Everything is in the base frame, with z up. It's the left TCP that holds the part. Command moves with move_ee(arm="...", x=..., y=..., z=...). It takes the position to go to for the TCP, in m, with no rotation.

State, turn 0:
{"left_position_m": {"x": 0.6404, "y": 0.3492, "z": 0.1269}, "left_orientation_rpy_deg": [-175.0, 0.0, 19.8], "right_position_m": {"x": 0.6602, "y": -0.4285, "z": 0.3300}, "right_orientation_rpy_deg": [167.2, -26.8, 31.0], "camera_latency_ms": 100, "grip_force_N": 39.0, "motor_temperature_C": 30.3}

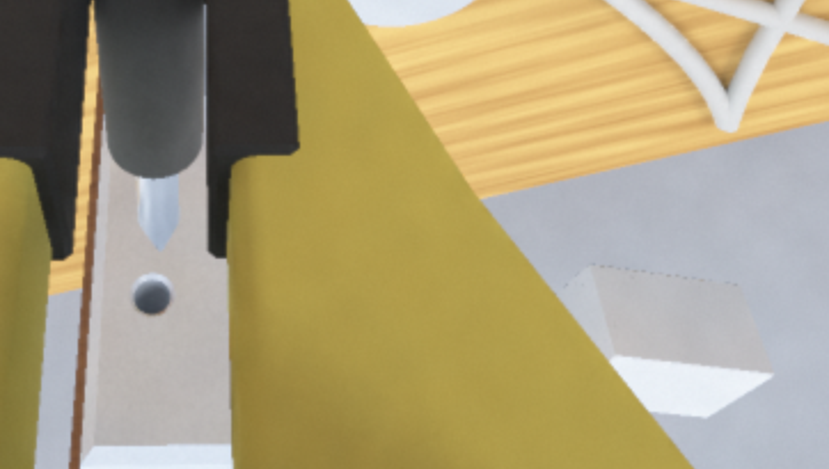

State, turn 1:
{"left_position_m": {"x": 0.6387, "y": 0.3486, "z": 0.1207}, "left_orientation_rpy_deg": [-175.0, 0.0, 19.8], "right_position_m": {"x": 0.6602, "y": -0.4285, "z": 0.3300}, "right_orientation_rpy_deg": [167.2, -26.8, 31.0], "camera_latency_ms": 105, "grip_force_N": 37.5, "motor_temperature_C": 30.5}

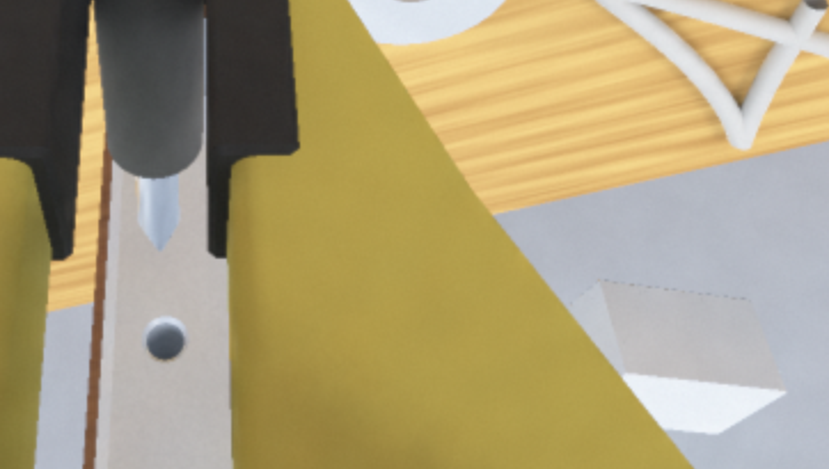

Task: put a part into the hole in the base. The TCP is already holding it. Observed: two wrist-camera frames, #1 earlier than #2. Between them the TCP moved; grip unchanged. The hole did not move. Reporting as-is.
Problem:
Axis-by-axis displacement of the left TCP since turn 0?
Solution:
{"x": -0.0017, "y": -0.0006, "z": -0.0062}
